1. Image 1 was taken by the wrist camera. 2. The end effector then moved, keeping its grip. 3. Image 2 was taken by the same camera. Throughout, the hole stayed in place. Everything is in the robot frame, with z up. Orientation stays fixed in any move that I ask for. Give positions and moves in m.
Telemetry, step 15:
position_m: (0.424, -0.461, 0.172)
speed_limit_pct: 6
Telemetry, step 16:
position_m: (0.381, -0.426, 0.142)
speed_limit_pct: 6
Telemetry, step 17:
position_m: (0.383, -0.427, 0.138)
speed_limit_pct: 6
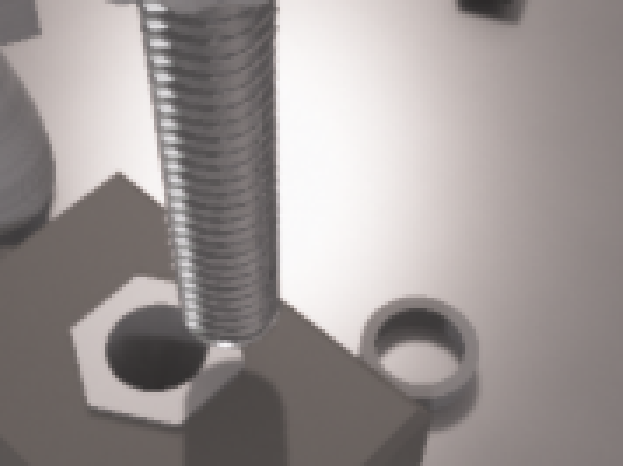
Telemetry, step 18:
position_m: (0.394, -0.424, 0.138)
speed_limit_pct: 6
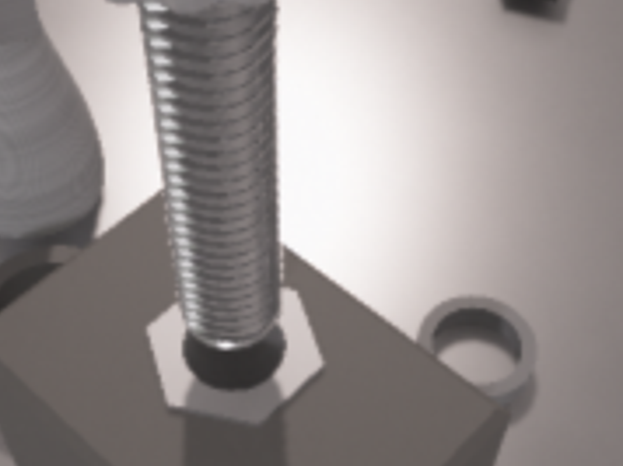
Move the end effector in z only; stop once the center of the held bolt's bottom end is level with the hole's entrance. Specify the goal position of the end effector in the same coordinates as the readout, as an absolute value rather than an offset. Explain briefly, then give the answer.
Now at (0.394, -0.424, 0.138)
Move by (0.000, 0.000, -0.011)
x: 0.394 + 0.000 = 0.394
y: -0.424 + 0.000 = -0.424
z: 0.138 - 0.011 = 0.127
Answer: (0.394, -0.424, 0.127)

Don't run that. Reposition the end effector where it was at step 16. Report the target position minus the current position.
(-0.013, -0.002, 0.004)
